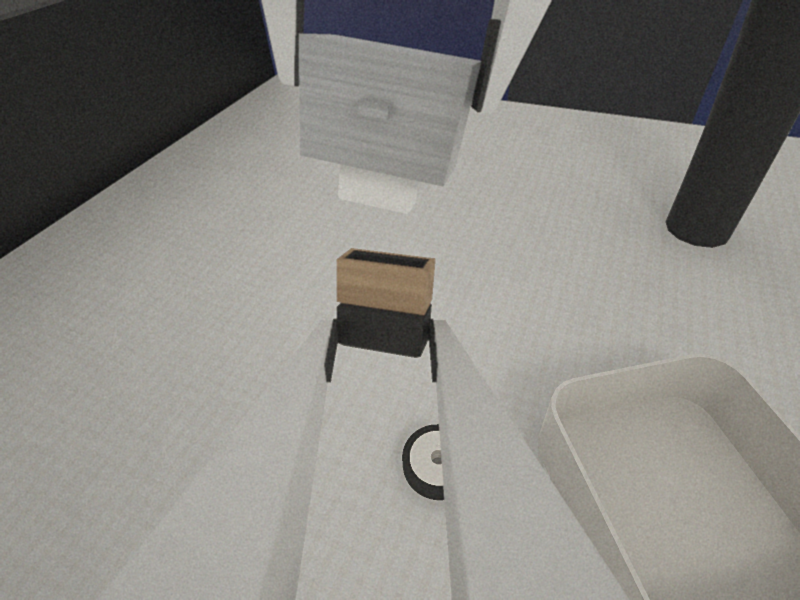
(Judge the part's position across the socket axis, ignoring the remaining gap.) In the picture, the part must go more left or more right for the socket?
More right
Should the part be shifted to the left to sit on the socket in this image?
No
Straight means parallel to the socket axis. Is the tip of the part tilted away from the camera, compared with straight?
Yes
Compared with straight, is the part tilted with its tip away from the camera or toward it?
It's tilted with its tip away from the camera.
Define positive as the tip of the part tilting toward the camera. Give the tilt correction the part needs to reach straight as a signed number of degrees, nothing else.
9
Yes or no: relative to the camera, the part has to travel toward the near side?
Yes
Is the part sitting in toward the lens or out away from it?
out
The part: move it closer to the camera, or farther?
Closer
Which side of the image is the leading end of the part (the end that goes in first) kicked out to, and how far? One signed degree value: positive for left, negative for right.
5°
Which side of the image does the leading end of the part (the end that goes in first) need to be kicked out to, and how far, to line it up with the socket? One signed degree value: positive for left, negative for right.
-5°
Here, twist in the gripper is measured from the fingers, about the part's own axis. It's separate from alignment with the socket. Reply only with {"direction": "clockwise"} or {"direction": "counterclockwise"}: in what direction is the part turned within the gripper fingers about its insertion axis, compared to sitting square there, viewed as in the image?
{"direction": "clockwise"}
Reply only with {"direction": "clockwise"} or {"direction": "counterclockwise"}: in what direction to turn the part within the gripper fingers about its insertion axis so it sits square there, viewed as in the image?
{"direction": "counterclockwise"}
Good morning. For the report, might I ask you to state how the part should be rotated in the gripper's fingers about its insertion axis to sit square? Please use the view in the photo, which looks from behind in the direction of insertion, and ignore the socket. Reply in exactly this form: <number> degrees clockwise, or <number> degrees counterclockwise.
19 degrees counterclockwise
